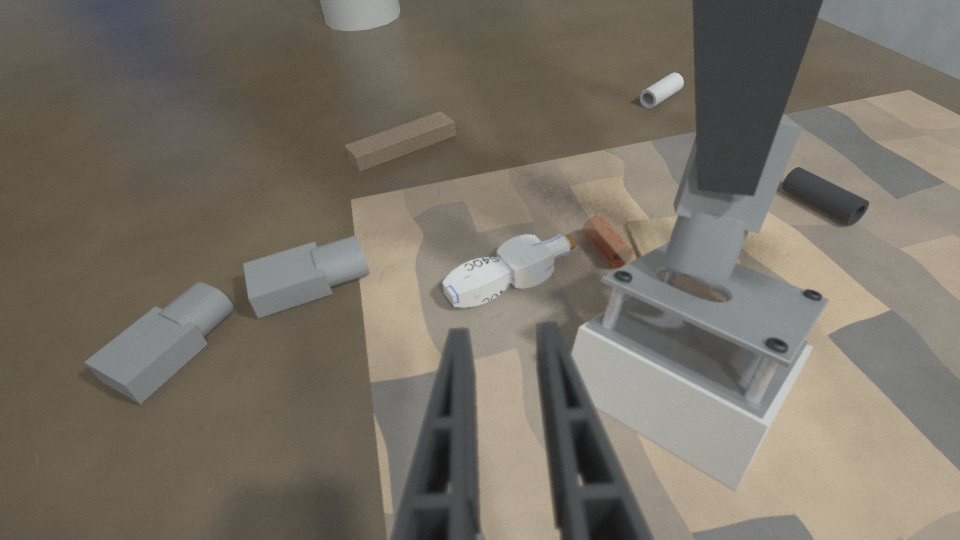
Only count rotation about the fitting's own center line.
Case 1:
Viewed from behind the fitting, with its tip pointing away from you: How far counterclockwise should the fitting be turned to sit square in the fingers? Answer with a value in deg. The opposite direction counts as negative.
-14

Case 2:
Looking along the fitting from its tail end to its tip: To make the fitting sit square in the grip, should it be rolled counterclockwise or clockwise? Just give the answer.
clockwise

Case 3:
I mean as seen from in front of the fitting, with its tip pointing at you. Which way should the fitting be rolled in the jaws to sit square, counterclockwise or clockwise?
counterclockwise

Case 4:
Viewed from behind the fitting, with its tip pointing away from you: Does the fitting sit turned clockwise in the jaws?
no
